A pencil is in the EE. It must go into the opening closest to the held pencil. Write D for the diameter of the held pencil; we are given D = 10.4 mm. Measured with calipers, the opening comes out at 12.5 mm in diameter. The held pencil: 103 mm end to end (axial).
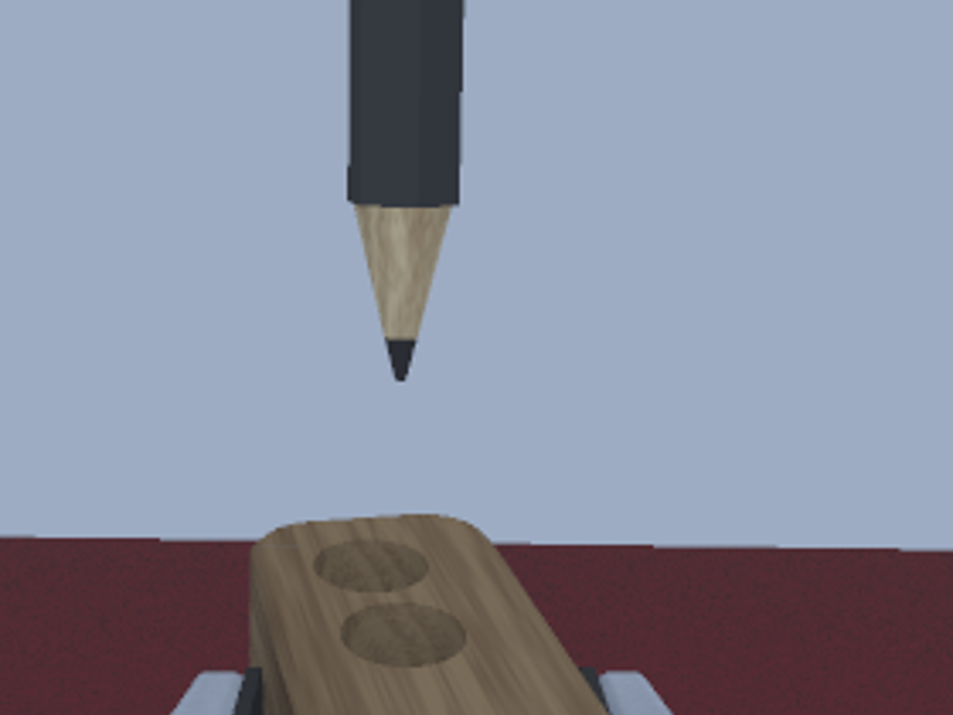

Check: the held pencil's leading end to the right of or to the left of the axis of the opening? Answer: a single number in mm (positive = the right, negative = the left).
-1.2
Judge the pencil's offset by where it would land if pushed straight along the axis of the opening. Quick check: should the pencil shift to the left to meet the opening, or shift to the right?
It should shift to the right.
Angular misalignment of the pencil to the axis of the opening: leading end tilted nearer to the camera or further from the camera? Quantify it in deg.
Nearer, 7 degrees
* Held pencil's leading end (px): (400, 379)
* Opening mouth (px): (403, 633)
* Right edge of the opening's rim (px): (467, 635)
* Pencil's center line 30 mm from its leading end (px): (405, 45)
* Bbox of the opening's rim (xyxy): [339, 602, 466, 667]
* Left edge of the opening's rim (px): (339, 630)
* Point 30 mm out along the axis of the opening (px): (415, 341)
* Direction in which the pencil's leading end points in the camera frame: [-0.02, 0.98, 0.20]
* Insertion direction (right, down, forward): [-0.04, 0.94, 0.32]
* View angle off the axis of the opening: 60 degrees
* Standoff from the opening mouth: 26.0 mm
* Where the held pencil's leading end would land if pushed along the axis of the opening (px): (390, 628)
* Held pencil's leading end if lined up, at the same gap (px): (413, 383)
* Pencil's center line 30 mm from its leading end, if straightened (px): (412, 46)
